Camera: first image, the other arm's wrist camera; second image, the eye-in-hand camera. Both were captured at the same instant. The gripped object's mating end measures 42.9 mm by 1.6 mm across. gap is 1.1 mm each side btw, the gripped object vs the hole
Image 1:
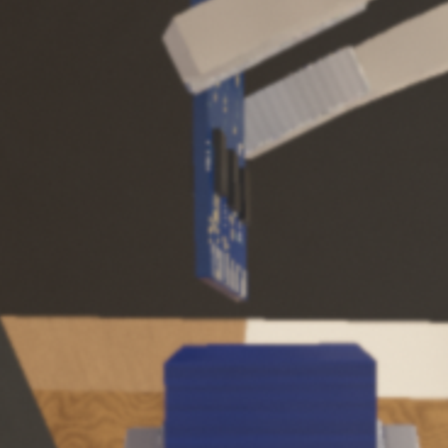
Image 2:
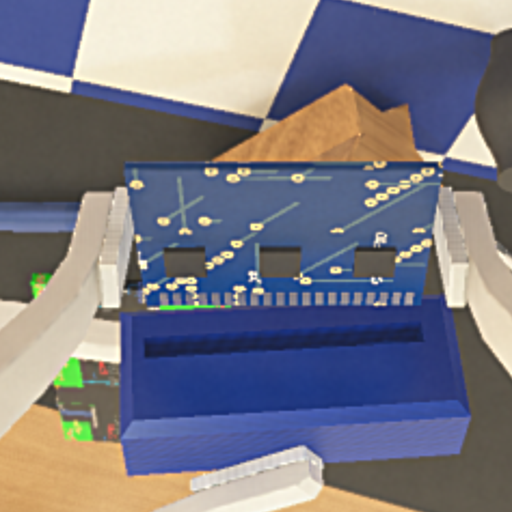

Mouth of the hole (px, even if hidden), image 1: (243, 354)
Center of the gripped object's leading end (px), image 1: (224, 290)
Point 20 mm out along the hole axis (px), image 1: (242, 193)
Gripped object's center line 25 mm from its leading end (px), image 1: (221, 88)
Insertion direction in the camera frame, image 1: [0.01, 1.00, 0.02]
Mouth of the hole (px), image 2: (284, 339)
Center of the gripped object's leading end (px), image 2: (284, 301)
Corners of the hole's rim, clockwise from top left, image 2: (143, 337), (421, 321), (424, 341), (143, 358)
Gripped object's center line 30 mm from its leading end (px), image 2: (283, 189)
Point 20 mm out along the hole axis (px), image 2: (287, 273)
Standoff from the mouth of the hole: 8.0 mm
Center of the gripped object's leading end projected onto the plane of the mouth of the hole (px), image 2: (282, 327)
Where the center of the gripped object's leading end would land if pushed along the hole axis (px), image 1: (225, 354)

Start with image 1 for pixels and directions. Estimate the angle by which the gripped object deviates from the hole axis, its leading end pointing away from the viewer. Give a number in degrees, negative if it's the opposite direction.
+1

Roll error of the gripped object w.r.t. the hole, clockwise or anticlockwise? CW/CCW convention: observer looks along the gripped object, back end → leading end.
Clockwise

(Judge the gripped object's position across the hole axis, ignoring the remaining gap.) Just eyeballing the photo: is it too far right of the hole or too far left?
It's too far left.

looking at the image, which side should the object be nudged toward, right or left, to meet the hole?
right
